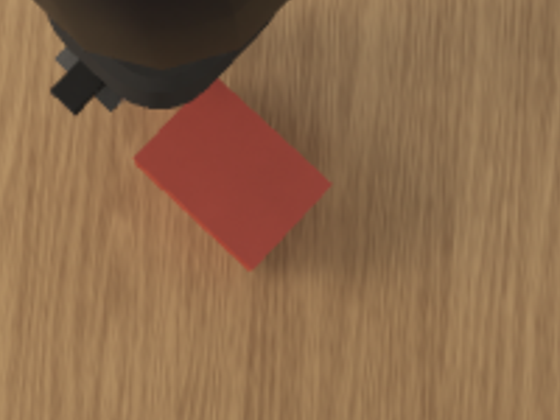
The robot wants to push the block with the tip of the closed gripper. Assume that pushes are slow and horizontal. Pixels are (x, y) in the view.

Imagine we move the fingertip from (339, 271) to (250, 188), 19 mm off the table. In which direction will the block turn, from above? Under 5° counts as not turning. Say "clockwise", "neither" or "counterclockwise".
neither
